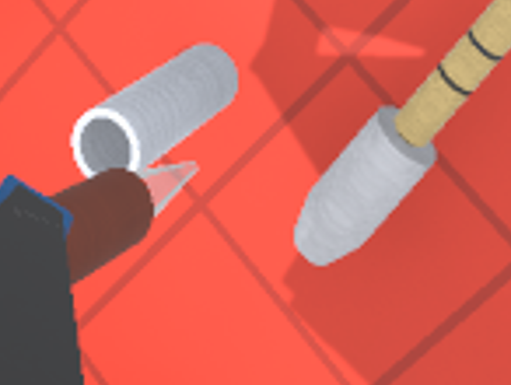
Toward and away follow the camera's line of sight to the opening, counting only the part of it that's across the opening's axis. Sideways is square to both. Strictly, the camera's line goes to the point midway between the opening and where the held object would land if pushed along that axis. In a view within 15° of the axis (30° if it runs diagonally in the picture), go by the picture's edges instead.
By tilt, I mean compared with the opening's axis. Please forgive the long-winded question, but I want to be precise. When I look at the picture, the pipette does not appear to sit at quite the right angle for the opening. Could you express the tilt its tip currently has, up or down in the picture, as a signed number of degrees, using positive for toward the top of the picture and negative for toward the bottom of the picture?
-4.8°
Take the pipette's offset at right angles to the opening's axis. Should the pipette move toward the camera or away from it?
away
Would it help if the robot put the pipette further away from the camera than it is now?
Yes
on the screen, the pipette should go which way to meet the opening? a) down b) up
b
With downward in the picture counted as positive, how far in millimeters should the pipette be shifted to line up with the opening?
-9.6 mm
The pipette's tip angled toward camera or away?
away
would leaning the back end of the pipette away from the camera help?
yes
